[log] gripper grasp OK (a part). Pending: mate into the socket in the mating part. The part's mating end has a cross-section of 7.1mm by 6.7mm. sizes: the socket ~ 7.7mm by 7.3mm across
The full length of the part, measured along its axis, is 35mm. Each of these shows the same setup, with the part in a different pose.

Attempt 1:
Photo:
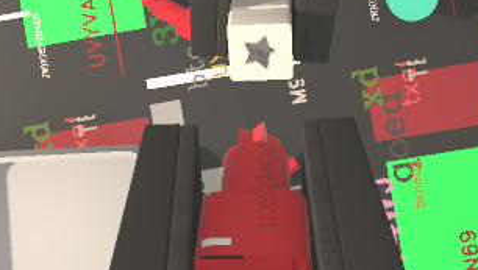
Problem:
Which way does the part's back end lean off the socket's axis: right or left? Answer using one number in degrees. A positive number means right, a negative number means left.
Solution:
0
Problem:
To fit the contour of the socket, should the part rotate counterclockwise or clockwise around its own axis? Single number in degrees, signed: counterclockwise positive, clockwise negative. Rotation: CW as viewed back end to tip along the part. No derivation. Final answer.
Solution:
1
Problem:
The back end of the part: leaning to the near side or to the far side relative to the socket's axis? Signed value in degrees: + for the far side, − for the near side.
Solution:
-2
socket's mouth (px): (260, 52)
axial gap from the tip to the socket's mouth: 33.7 mm

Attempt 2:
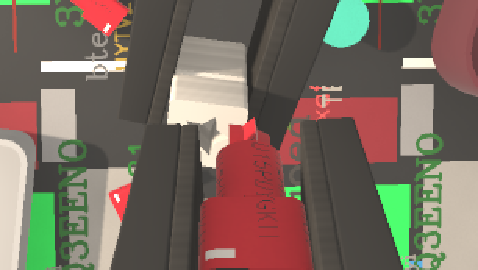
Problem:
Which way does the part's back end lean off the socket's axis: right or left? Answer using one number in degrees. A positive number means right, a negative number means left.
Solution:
1
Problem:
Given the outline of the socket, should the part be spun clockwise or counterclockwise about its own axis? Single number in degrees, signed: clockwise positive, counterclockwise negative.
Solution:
8
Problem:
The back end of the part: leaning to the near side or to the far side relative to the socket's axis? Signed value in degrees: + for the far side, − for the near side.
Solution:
-1
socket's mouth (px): (204, 135)
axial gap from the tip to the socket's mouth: 0.2 mm

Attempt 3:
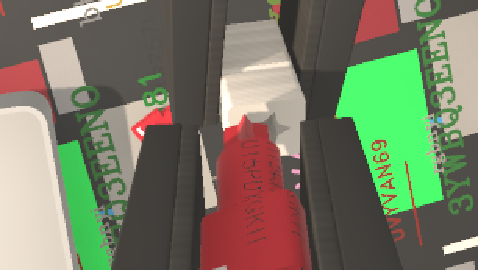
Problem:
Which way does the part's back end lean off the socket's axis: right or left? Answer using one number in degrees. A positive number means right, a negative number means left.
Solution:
-6
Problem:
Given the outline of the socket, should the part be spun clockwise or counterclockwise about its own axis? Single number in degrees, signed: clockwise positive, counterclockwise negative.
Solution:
22
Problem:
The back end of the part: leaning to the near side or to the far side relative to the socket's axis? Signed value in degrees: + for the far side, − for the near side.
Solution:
-8
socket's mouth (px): (267, 130)
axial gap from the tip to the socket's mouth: 0.7 mm

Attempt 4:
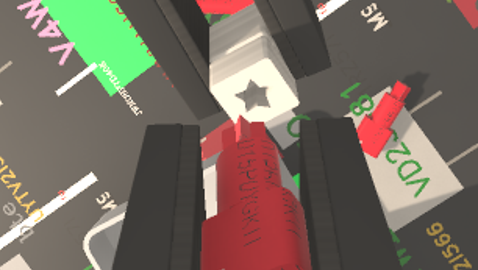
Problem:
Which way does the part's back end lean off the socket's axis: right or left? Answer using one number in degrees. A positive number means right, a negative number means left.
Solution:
0
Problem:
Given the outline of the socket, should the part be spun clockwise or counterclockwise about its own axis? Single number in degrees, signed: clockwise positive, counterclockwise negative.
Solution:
0
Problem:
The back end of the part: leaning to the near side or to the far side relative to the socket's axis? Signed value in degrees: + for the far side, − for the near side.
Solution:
0
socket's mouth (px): (254, 96)
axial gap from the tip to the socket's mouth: 18.7 mm

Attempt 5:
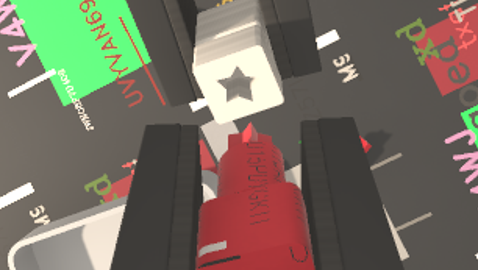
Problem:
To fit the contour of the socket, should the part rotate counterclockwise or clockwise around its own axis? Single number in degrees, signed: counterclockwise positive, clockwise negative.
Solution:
6
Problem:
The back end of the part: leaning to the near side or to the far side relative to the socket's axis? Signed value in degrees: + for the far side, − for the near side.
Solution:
-5
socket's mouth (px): (238, 85)
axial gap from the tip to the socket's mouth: 11.2 mm

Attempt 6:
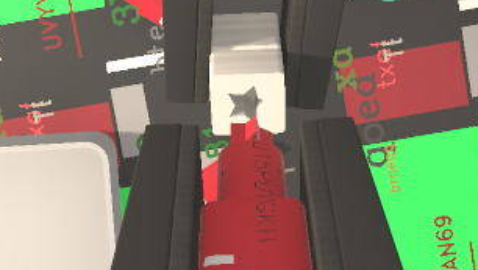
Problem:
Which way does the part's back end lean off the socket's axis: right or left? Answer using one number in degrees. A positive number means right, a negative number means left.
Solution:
0
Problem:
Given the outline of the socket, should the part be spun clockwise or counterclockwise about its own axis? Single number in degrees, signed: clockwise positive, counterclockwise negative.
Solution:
0
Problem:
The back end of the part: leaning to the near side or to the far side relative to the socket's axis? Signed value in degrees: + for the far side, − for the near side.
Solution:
0
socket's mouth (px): (247, 104)
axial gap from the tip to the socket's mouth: 8.5 mm

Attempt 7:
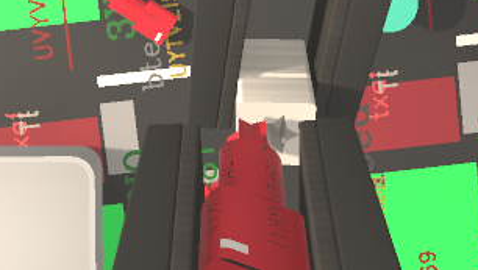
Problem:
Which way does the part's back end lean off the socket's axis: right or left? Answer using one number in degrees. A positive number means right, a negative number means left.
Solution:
0
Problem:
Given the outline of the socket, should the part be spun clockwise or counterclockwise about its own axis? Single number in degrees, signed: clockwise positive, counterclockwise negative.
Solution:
-24
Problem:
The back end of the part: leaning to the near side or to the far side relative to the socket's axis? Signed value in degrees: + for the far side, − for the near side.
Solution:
0
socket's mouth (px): (275, 134)
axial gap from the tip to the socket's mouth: 1.9 mm

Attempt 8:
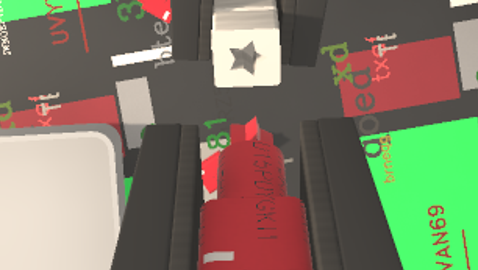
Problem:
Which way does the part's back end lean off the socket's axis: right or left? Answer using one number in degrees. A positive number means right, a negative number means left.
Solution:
0
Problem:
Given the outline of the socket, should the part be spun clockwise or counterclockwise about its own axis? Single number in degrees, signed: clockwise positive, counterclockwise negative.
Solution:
0
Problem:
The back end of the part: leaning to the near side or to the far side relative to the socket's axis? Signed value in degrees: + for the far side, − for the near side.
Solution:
0
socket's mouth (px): (246, 58)
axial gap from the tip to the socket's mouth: 25.7 mm
